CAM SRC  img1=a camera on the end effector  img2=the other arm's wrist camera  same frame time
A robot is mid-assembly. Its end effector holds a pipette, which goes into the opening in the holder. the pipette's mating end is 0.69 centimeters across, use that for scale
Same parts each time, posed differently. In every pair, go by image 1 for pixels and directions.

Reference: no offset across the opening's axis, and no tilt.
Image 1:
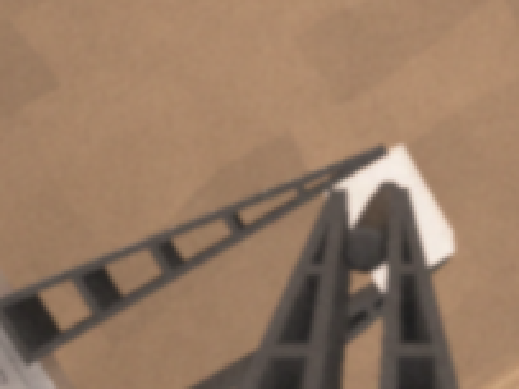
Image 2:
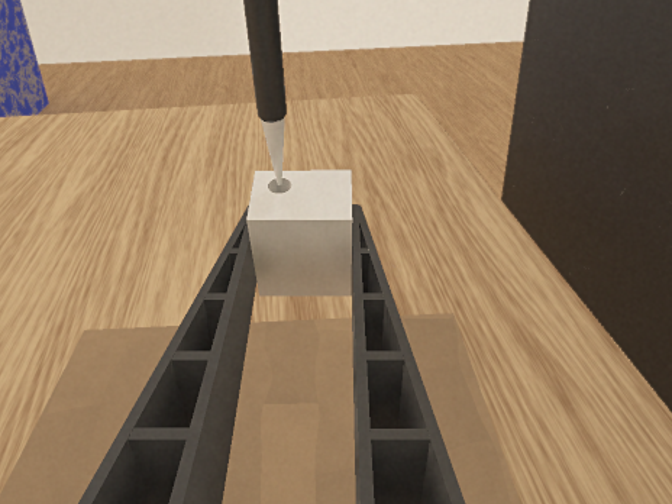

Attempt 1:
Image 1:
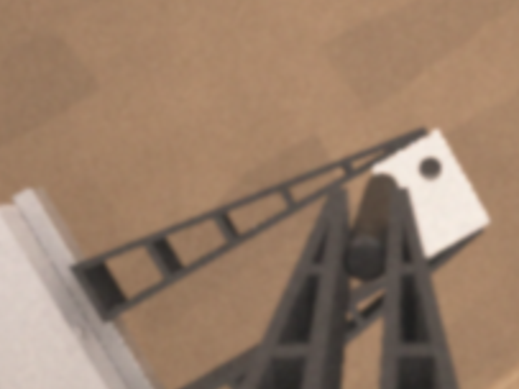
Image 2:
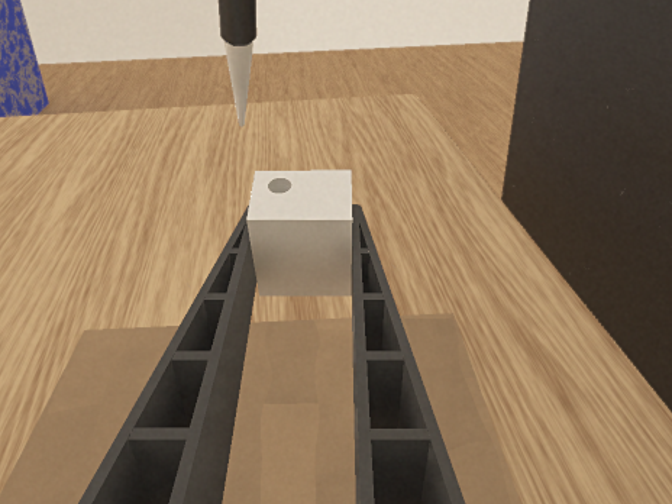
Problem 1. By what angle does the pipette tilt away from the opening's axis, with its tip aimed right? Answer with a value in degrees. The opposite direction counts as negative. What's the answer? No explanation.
0
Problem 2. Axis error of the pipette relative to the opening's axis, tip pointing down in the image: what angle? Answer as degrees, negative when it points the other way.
-7
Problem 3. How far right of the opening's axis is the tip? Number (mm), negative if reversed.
-11.4
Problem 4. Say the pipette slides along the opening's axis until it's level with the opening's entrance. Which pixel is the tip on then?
[391, 163]

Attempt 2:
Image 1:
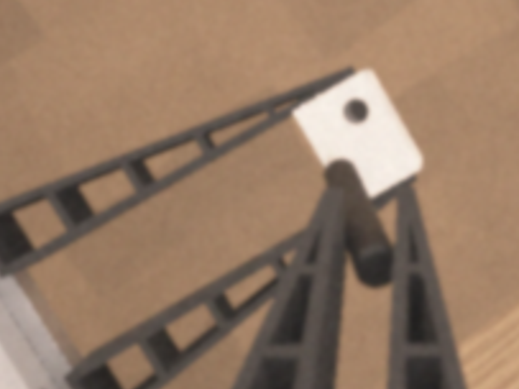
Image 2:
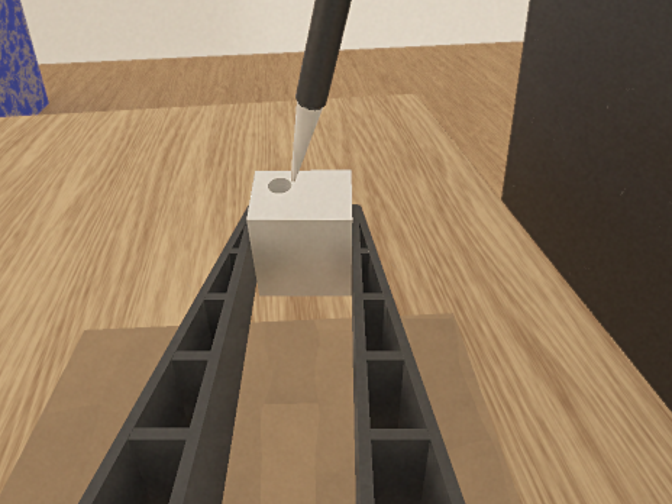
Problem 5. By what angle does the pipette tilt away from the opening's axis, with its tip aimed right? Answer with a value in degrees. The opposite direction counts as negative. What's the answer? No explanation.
-11
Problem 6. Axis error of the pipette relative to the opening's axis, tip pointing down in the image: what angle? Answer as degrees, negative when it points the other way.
-9
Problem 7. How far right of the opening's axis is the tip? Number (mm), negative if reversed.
-5.8
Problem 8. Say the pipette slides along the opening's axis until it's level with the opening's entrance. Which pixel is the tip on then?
[335, 146]

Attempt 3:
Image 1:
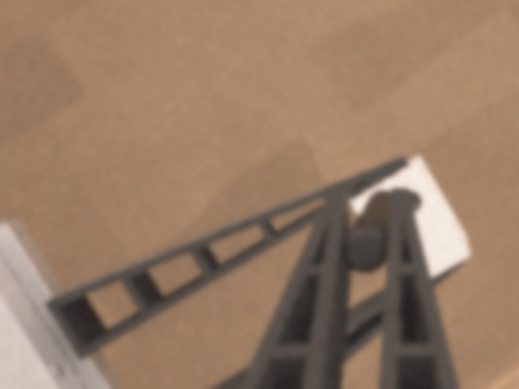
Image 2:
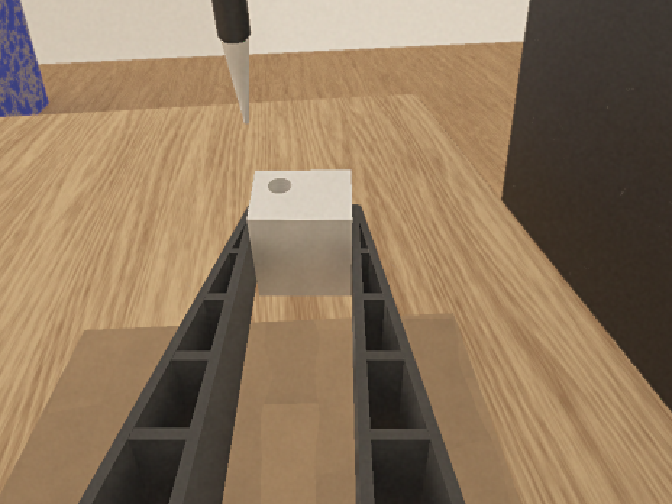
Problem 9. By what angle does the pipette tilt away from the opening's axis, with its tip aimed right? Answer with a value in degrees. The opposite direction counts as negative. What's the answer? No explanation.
0
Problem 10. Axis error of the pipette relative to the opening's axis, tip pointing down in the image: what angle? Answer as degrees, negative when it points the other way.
0
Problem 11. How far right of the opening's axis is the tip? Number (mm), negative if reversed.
-5.1
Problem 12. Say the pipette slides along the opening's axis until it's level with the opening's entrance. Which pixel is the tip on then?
[392, 184]
